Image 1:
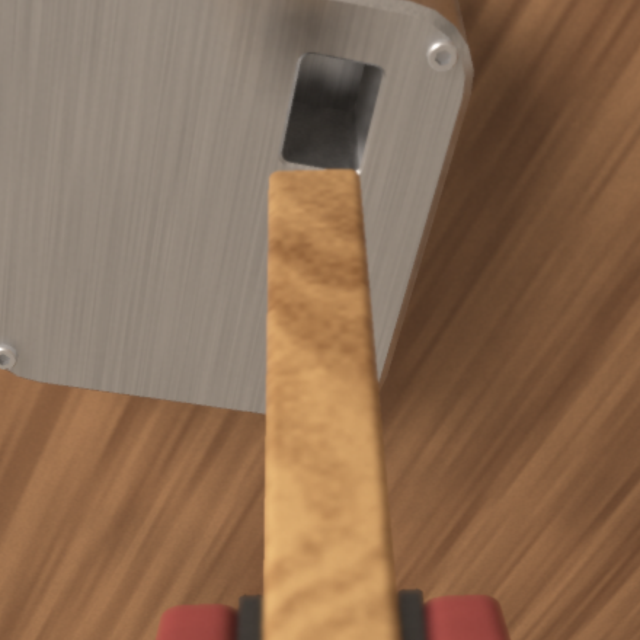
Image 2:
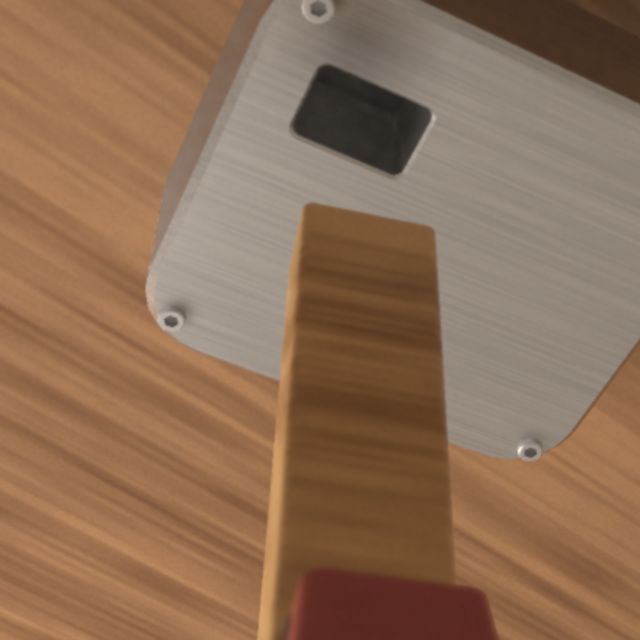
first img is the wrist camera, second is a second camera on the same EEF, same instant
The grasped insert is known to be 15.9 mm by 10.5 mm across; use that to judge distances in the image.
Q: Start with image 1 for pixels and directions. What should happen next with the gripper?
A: Twist the grasped insert 12.9° clockwise, as seen from its rear end. Move the grasped insert 2.5 mm right. Then slide it straight in.
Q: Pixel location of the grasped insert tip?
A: [316, 229]
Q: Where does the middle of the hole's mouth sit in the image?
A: [331, 116]
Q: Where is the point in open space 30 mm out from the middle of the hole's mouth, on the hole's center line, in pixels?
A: [337, 241]
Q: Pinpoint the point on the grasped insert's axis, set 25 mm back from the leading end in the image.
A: [320, 355]
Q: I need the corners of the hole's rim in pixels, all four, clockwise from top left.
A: [302, 53], [384, 69], [358, 176], [279, 162]
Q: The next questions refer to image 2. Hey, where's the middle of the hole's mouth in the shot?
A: [362, 123]
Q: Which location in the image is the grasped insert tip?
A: [361, 252]
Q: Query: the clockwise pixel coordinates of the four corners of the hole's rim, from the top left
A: [323, 63], [436, 113], [399, 179], [289, 133]
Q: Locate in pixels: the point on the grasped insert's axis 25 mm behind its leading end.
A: [359, 381]
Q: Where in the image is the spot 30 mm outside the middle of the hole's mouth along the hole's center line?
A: [364, 247]
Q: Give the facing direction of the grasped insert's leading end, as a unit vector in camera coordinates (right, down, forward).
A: [-0.02, -0.66, 0.75]
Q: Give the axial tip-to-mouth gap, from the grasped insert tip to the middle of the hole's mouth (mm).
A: 27.1
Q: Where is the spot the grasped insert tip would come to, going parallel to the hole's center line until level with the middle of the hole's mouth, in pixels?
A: [359, 140]
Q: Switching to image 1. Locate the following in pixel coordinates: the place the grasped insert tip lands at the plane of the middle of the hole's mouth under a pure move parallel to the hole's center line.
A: [312, 118]
